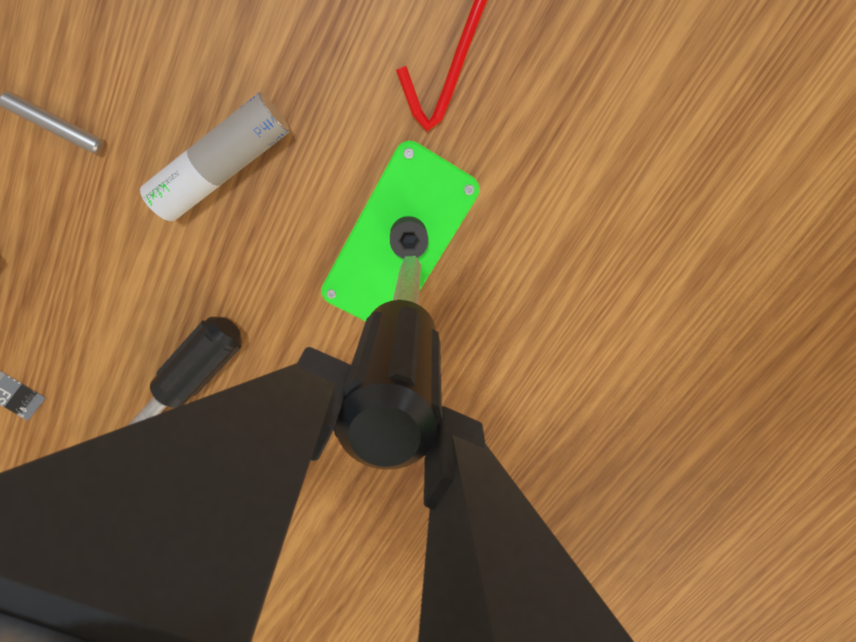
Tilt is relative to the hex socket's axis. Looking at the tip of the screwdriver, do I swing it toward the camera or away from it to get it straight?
Toward
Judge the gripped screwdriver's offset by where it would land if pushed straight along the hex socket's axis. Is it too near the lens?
No
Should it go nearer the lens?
Yes
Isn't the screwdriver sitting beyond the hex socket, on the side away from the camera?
Yes
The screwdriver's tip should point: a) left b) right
a
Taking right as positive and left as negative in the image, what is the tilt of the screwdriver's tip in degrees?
4°
